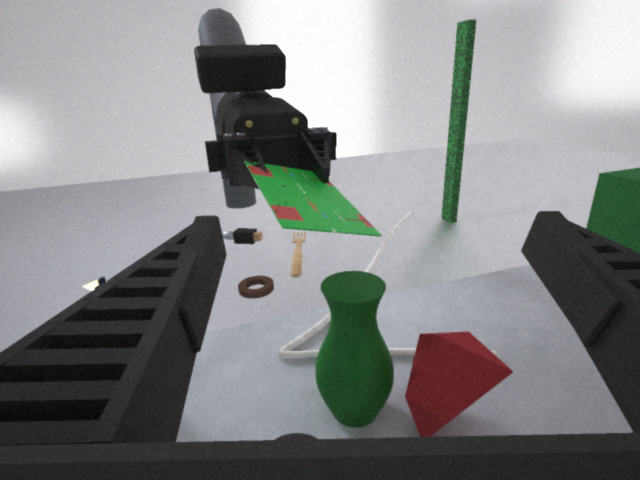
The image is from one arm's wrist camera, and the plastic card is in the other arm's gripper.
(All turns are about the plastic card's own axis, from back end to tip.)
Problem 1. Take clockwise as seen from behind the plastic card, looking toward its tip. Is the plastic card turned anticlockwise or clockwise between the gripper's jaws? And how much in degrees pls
anticlockwise, 16 degrees
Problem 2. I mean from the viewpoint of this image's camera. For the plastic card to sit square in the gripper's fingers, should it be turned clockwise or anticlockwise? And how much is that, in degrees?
anticlockwise, 16 degrees
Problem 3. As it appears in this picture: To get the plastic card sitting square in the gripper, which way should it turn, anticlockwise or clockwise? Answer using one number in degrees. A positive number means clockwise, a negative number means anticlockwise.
-16
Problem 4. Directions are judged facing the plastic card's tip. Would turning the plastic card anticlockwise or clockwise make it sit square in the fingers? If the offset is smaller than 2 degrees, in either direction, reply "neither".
anticlockwise
